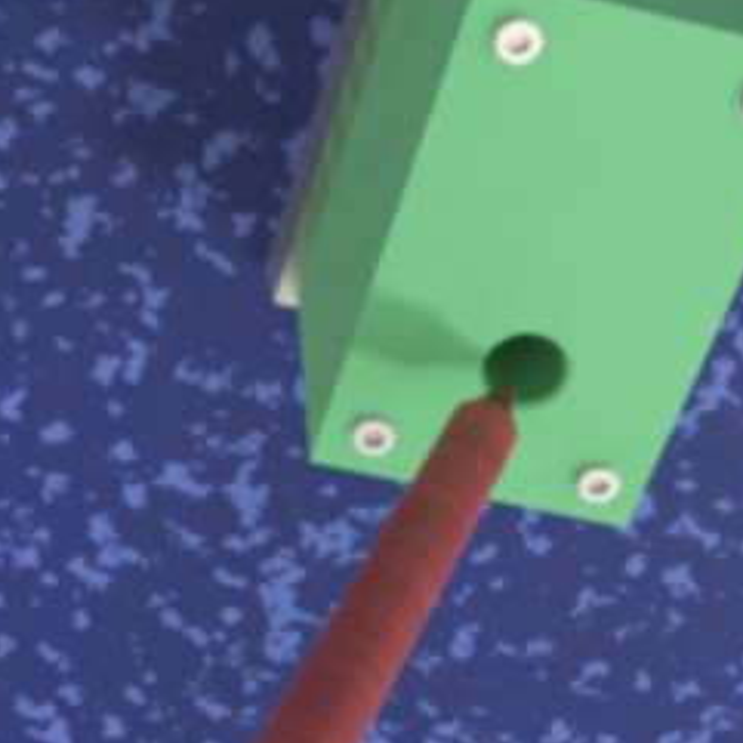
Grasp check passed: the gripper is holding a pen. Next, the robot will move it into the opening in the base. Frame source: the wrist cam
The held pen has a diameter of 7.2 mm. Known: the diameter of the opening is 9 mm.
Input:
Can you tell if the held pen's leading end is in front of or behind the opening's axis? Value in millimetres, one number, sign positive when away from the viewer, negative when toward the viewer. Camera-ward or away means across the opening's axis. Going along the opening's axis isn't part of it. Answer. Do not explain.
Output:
-1
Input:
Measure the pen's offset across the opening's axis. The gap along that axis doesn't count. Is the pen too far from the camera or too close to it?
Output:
Too close to the camera, by 1 mm.
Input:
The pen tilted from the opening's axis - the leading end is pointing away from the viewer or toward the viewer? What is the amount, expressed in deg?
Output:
away, 8.0 degrees
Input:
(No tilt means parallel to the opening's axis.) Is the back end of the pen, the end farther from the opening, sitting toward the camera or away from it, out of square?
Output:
Toward the camera
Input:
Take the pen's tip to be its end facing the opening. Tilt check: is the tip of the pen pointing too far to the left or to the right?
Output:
right
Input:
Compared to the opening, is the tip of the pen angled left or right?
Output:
Right.
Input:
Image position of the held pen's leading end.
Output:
(509, 382)
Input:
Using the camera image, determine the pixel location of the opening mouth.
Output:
(524, 371)
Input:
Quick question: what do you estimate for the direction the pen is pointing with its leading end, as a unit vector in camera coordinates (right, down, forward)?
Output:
[0.41, -0.43, 0.80]
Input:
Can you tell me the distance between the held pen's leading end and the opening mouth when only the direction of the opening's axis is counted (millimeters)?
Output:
2 mm
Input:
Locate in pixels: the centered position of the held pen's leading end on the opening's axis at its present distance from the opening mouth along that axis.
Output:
(527, 383)
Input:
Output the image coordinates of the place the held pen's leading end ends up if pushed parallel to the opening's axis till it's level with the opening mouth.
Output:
(506, 371)
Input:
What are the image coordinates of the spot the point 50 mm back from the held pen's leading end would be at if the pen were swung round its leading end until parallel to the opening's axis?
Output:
(597, 730)
